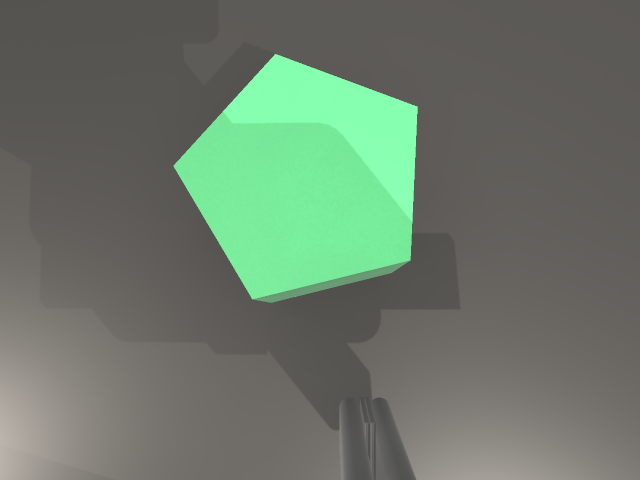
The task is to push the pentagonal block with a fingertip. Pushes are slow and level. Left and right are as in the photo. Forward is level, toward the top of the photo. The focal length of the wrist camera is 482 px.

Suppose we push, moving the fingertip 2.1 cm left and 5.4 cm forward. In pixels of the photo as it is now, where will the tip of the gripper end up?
[293, 246]

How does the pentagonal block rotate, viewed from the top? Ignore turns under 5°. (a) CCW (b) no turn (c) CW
c
